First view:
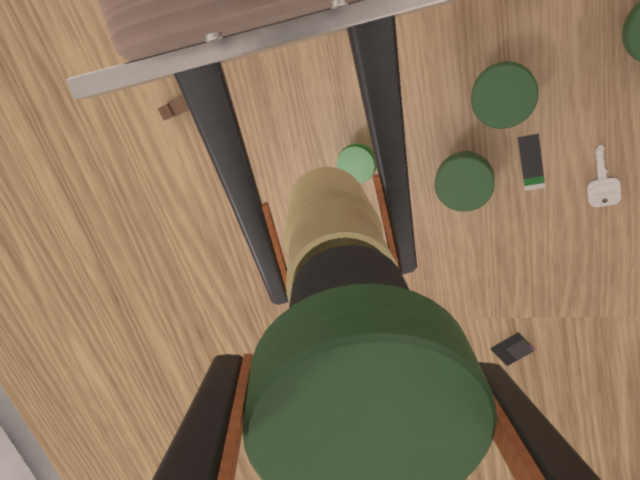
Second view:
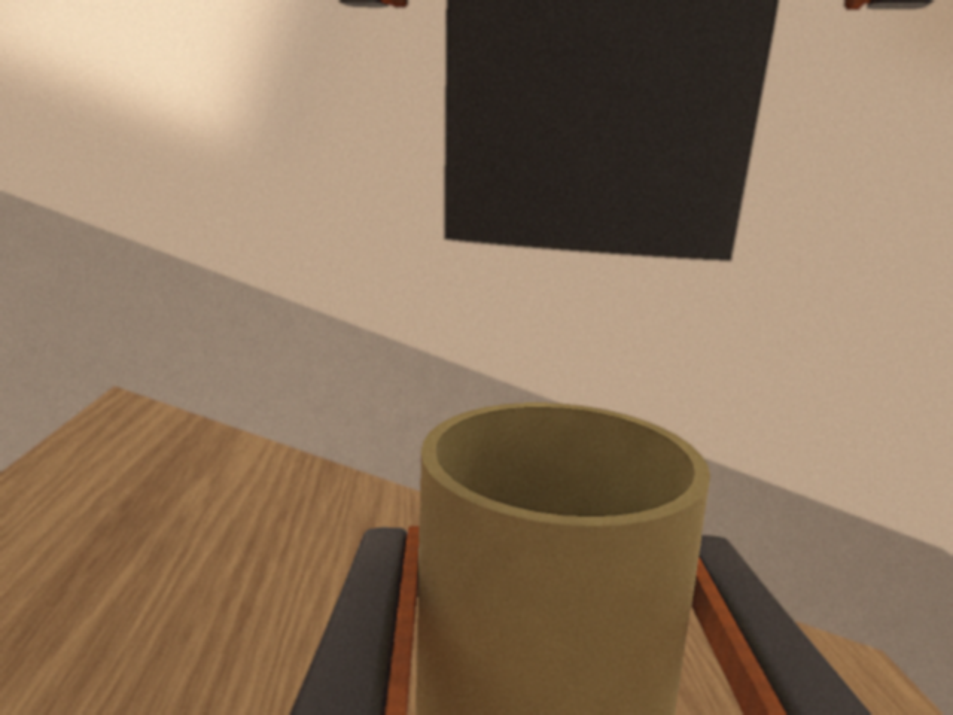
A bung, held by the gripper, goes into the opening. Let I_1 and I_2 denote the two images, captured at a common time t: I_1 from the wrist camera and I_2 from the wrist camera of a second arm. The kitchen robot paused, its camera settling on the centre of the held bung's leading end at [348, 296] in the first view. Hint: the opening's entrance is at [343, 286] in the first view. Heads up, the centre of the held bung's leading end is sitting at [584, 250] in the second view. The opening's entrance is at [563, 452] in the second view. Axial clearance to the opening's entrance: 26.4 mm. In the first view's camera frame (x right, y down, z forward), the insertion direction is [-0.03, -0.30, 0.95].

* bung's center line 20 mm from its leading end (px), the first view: [356, 348]
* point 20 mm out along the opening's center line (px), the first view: [349, 316]
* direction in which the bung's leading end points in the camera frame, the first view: [-0.04, -0.46, 0.89]
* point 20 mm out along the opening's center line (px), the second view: [576, 294]
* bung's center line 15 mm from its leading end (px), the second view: [598, 97]
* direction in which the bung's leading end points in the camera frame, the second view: [-0.08, 0.99, 0.14]
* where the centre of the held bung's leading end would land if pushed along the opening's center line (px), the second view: [564, 485]
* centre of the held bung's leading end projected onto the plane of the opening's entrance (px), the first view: [340, 260]
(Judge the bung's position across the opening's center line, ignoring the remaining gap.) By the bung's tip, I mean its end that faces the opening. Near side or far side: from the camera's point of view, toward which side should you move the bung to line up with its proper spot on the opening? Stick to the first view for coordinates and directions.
Far side
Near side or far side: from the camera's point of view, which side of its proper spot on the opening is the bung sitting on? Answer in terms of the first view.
Near side
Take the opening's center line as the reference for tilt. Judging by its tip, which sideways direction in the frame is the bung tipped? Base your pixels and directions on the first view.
Right
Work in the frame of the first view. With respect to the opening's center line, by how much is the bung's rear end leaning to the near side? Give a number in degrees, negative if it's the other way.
-10
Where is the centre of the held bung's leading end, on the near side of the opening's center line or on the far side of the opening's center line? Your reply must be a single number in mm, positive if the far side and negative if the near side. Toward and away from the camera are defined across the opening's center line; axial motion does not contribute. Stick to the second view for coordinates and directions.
-8.7
